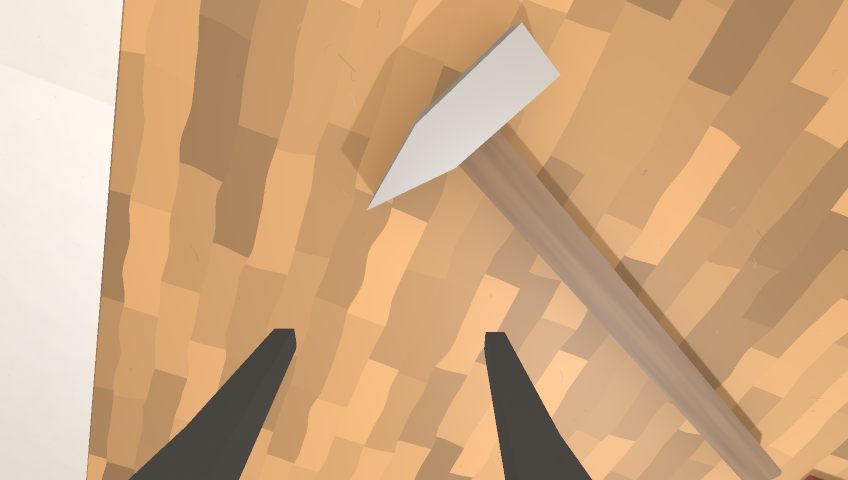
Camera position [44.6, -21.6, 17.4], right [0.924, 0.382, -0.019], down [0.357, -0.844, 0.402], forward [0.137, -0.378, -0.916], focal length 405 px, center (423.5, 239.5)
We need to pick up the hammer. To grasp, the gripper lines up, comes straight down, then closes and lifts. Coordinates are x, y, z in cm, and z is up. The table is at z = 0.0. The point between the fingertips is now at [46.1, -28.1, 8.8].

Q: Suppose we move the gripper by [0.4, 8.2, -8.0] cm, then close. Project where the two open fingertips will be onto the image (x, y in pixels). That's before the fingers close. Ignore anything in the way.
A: [433, 36] and [567, 37]

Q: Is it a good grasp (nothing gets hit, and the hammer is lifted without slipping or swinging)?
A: No.

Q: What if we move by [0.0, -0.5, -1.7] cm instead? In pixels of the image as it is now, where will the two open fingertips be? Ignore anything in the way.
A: [308, 314] and [471, 316]

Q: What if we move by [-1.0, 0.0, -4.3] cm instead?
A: [305, 251] and [444, 253]

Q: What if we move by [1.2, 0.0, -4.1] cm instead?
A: [363, 277] and [502, 279]

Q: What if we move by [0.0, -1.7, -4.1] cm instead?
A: [317, 303] and [450, 305]

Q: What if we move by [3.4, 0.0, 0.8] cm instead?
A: [414, 398] and [608, 402]

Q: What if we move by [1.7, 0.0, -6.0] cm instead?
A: [381, 257] and [504, 258]
